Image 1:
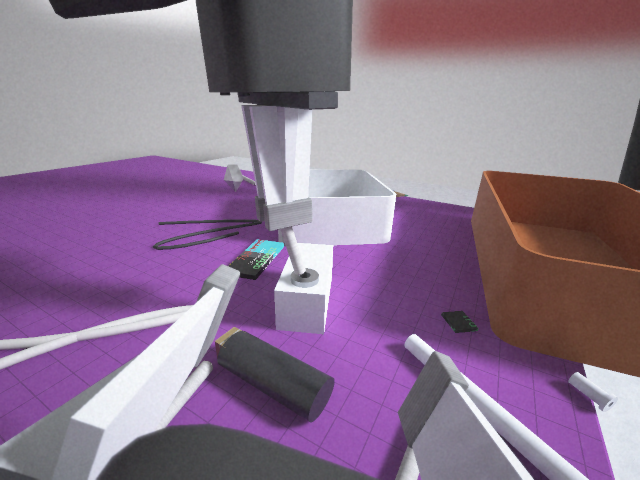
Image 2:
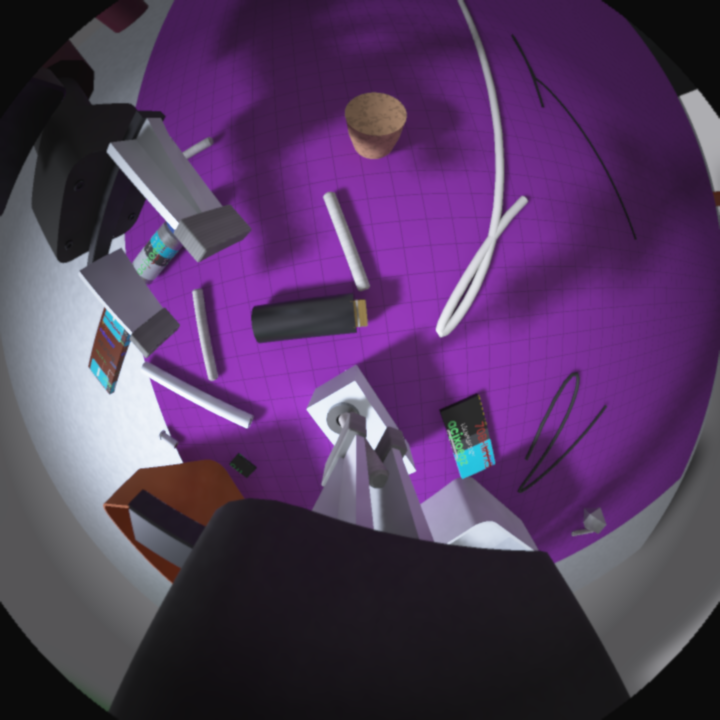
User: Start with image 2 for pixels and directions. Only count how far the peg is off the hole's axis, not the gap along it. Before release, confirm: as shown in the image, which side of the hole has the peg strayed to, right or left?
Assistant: Right
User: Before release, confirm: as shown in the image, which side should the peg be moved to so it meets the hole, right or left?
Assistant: Left
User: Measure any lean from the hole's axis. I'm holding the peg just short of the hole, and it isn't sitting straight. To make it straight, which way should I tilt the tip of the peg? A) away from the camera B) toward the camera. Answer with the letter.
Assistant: B
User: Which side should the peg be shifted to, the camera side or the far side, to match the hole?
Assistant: The far side, 2.5 mm.
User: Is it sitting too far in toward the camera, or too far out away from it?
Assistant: Too far in toward the camera
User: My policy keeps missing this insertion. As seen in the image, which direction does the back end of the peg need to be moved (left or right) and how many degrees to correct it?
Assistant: Left, 12 degrees
